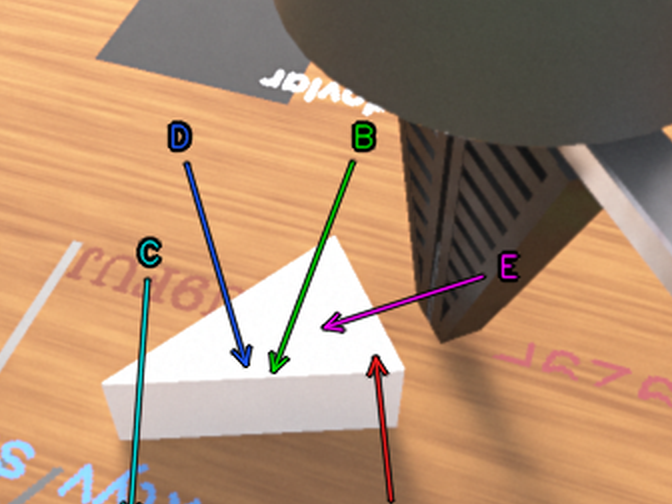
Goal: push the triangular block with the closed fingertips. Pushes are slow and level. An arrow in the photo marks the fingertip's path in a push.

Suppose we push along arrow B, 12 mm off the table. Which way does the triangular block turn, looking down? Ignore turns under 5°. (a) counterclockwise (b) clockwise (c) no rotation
b
